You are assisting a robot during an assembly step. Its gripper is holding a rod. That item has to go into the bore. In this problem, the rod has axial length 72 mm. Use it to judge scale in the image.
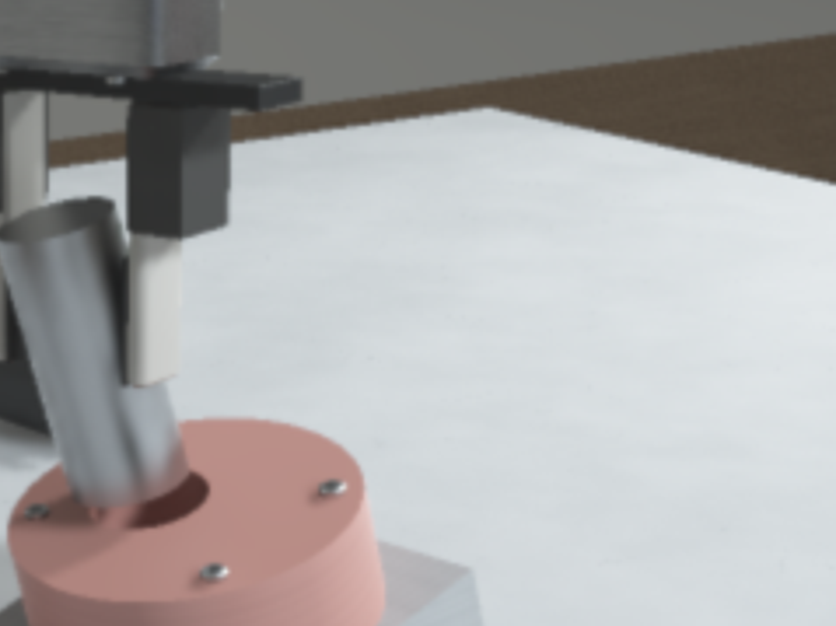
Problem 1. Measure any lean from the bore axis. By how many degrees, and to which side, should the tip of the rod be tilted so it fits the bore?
3° to the left
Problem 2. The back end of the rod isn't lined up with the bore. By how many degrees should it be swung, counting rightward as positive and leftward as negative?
+3°
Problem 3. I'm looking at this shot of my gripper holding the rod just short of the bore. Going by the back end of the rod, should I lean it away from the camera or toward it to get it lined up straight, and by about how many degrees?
Toward the camera, 6°
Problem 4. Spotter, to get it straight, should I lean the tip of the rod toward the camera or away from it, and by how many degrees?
Away from the camera, 6°
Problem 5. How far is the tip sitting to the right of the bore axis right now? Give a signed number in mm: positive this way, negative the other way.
-3
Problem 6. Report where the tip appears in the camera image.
(129, 480)
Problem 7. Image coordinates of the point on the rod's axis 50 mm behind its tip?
(78, 301)
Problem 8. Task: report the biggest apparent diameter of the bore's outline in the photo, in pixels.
124 px
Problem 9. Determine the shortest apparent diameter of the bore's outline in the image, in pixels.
60 px
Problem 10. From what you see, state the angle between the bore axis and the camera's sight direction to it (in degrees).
61°
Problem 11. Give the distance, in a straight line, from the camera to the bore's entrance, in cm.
56.1 cm
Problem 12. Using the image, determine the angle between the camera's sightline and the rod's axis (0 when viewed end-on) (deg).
67°
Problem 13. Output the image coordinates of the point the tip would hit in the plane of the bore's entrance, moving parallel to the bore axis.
(133, 498)
